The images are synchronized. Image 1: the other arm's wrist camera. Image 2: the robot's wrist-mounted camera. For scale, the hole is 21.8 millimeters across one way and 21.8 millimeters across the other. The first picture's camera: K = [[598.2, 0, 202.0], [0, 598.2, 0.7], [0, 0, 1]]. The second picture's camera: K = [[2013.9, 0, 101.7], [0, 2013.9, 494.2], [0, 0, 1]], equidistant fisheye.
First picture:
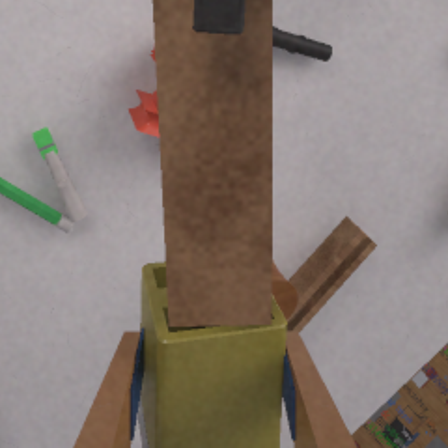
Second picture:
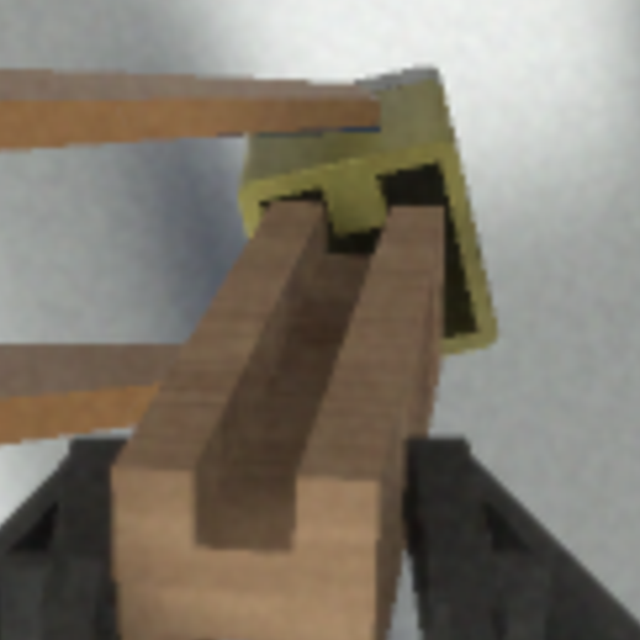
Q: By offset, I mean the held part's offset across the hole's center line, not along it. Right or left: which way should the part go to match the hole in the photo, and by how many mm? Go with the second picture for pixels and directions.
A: Right, 1.7 mm
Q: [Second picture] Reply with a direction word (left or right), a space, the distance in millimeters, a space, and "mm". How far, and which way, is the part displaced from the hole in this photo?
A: left 1.7 mm
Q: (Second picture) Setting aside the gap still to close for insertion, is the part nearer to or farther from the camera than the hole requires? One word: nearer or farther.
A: farther
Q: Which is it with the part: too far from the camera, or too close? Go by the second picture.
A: Too far from the camera, 1.9 mm.
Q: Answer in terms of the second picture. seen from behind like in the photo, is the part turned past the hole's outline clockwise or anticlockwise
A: clockwise
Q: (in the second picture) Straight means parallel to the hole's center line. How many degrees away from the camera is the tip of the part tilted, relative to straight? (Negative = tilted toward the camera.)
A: 4°
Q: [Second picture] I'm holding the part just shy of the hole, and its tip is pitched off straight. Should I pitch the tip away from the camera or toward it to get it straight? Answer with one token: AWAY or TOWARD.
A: TOWARD
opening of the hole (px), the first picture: (209, 291)
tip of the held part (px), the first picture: (219, 288)
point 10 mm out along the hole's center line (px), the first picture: (211, 249)
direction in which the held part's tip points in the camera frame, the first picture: [0.03, 0.97, 0.25]
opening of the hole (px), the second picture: (370, 267)
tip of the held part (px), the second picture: (357, 287)
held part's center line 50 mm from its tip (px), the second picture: (305, 428)
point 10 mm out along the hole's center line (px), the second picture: (371, 295)
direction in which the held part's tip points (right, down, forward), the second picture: [0.22, -0.36, 0.91]
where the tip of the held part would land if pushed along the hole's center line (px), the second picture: (356, 282)
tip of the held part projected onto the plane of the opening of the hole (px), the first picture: (218, 296)
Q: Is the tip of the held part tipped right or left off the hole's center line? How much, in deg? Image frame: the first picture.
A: right, 3°
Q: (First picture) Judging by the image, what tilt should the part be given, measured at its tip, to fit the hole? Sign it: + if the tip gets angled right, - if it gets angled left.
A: -3°
